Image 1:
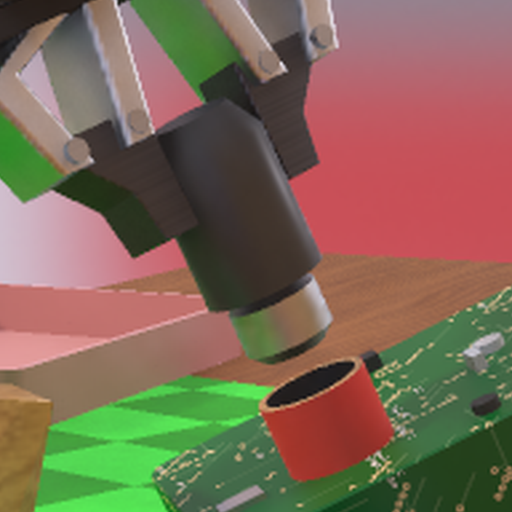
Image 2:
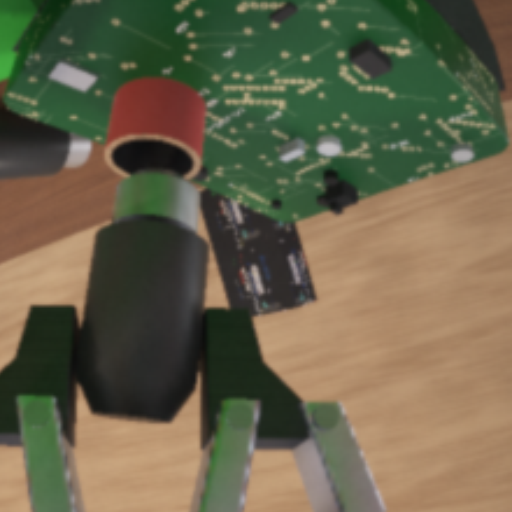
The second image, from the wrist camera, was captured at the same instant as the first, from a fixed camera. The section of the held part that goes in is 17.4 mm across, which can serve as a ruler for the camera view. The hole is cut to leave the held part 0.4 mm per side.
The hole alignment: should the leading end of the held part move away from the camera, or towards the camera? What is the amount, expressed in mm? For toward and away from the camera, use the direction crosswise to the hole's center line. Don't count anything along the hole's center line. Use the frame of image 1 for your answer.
towards, 3.3 mm
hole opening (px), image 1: (310, 384)
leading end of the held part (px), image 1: (294, 349)
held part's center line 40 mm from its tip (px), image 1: (207, 158)
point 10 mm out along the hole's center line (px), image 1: (288, 337)
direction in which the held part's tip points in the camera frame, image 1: [0.46, 0.85, 0.24]
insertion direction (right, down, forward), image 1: [0.46, 0.85, 0.24]
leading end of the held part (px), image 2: (159, 183)
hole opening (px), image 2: (152, 160)
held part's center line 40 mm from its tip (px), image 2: (136, 373)
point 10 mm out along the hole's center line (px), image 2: (147, 201)
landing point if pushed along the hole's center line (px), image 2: (163, 156)
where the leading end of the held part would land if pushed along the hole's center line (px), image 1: (309, 379)
